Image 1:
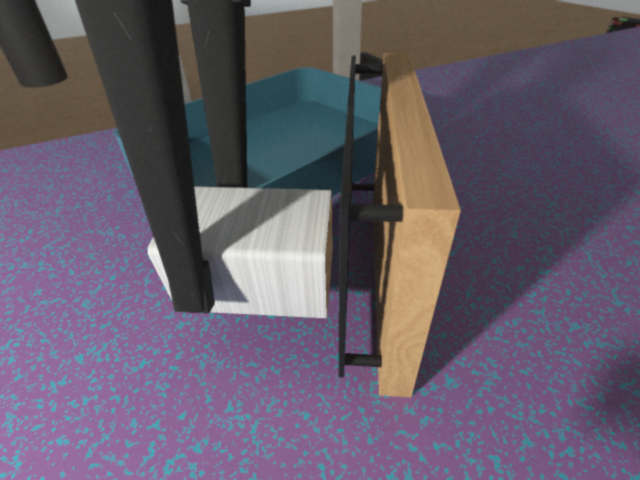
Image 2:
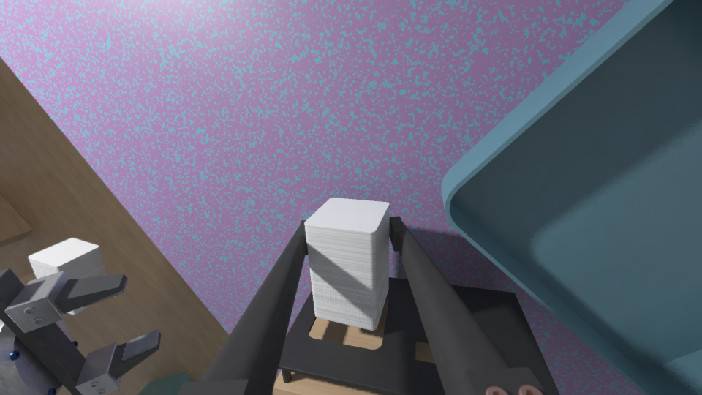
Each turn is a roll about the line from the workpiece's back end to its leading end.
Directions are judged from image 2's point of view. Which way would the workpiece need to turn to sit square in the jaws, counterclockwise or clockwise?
Counterclockwise
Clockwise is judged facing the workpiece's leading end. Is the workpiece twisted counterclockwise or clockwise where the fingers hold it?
Counterclockwise
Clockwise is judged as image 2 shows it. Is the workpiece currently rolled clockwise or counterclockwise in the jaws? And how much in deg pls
Clockwise, 20 degrees
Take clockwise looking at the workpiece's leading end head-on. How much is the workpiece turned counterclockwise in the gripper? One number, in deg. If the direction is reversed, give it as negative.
20
